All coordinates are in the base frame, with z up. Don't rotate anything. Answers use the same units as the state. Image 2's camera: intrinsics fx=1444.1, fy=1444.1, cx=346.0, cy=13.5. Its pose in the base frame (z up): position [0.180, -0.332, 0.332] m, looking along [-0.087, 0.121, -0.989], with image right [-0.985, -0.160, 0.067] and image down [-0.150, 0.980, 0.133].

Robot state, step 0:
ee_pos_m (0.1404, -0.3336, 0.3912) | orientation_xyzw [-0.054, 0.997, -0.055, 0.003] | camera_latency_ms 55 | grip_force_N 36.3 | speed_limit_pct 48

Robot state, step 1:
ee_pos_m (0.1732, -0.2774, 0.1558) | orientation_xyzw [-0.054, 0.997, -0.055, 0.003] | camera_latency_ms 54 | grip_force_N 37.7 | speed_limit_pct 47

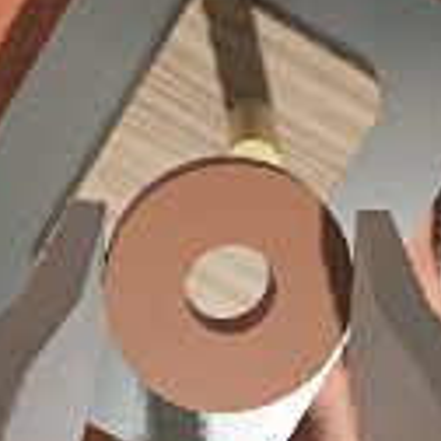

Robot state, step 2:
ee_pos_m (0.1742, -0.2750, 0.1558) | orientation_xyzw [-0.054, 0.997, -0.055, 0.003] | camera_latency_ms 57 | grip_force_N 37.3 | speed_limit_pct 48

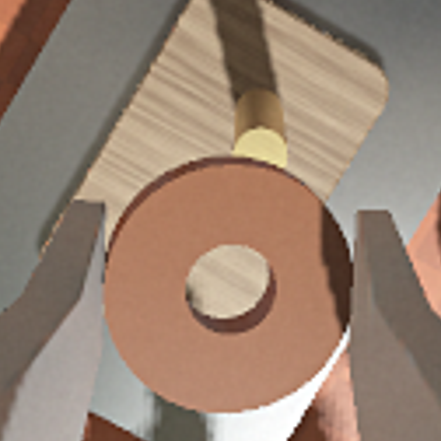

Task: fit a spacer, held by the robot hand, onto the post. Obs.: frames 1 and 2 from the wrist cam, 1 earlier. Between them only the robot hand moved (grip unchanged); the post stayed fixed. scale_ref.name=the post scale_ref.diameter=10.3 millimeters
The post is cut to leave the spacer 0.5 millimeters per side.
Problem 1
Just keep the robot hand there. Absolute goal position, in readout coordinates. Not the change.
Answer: (0.1742, -0.2750, 0.1558)
